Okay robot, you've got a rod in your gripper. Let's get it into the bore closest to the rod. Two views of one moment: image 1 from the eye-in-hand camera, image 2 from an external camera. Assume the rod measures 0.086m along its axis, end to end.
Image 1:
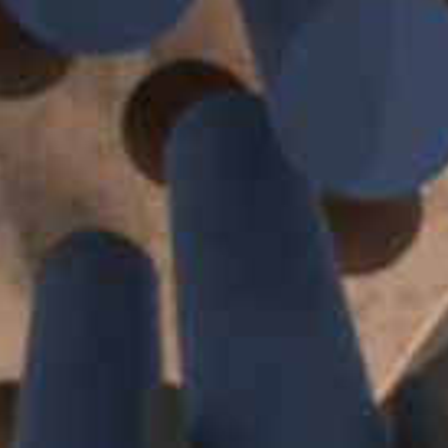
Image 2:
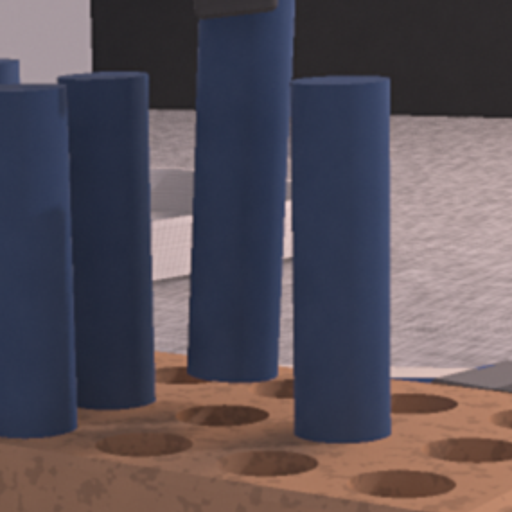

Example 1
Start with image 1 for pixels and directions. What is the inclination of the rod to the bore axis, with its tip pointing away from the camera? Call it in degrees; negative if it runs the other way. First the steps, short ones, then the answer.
If it were straight, the rod would be seen about 19° from end-on
It's seen about 23° from end-on
Its tail end leans 23 - 19 = 4° away from the camera, so its tip points towards the camera
Answer: -4

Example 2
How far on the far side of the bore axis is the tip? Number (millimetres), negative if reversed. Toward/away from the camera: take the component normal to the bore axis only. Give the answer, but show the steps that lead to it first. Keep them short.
Image 1: tip at [234, 156], bore at [189, 127]
Image 2: tip at [232, 373], bore at [222, 415]
Let g be the gap along the axis, d the offset away from image 1's camera, and s the offset to the right in image 1
s ≈ 4.5 mm
In image 1 it looks 4.0 mm out along the axis: 0.31 g + 0.95 d - 0.04 s = 4.0
In image 2 it looks 7.4 mm out along the axis: 0.97 g + 0.03 d + 0.23 s = 7.4
Solving: g = 6.5 mm, d = 2.3 mm
Answer: +2.3

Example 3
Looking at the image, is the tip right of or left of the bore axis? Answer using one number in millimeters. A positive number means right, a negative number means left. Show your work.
Tip at [234, 156], bore at [189, 127]
Gap along the axis ≈ 6.5 mm
Pushed straight in, it lands at [230, 138]
Its miss has a component of 38.4 px right
Scale that way ≈ 8.44 px/mm
Offset = 38.4 / 8.44 = 4.5 mm
Answer: +4.5

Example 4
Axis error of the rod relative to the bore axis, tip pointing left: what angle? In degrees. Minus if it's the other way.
-1

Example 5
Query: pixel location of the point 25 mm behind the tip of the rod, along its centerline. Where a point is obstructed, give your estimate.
[250, 252]

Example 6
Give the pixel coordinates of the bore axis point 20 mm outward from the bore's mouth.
[197, 186]

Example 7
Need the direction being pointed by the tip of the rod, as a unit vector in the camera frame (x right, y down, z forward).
[0.00, -0.57, 0.82]

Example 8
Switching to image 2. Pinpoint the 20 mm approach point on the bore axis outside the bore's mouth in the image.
[220, 302]

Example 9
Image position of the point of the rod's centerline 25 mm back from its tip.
[237, 232]

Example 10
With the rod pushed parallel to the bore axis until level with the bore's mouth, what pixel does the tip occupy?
[232, 408]

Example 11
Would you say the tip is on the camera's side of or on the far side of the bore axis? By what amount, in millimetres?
4.8 mm to the far side

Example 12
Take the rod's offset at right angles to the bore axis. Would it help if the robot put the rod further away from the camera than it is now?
No
